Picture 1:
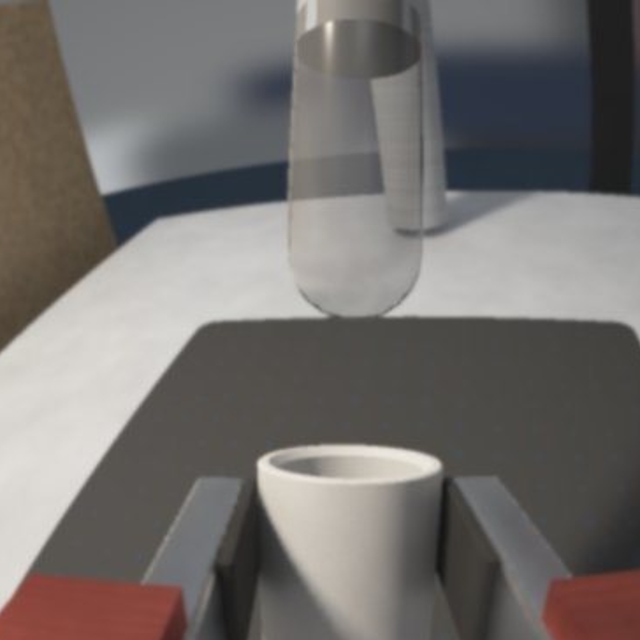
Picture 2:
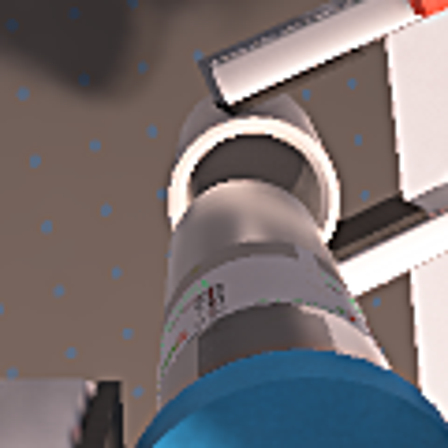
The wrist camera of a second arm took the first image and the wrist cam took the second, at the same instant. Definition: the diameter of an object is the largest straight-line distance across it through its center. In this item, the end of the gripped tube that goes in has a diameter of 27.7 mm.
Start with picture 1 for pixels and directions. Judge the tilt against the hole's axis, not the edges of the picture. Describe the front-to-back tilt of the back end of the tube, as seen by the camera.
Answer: Leaning toward the camera
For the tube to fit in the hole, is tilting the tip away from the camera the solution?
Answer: No
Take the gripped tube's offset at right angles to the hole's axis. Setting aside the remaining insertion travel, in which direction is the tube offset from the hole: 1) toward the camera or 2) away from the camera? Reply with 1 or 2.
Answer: 2
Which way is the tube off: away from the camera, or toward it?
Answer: away
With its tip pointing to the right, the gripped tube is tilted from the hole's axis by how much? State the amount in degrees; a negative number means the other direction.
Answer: -1
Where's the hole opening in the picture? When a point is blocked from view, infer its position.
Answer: (350, 460)
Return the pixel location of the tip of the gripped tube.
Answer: (352, 319)
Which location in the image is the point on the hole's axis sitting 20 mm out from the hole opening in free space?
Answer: (351, 361)
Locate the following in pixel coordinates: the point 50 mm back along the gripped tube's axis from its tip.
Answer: (357, 94)
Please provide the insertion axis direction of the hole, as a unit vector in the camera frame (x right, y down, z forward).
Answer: [-0.01, 0.99, 0.12]
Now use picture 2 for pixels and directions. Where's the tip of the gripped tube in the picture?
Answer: (243, 239)
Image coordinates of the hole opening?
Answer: (253, 201)
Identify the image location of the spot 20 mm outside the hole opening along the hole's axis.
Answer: (256, 224)
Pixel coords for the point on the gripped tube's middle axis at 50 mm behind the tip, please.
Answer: (257, 314)
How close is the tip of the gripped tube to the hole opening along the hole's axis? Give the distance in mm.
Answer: 28 mm
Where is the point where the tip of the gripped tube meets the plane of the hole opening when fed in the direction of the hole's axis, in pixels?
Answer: (240, 206)
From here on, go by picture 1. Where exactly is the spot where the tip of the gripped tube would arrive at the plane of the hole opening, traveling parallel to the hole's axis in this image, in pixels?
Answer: (350, 457)
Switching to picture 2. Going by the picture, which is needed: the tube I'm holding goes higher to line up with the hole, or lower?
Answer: higher
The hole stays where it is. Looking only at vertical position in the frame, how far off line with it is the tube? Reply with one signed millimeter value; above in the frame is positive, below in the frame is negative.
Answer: -1 mm
